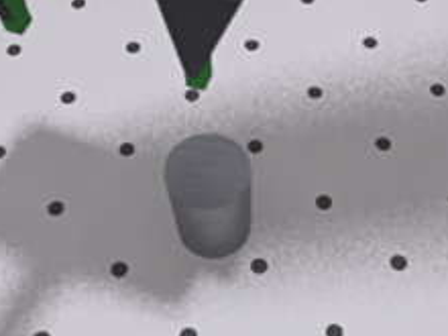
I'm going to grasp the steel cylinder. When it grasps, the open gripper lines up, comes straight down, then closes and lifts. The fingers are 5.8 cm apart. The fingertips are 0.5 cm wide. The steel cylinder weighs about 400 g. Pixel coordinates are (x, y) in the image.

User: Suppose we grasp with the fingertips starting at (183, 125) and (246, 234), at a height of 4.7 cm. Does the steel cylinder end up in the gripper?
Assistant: Yes.
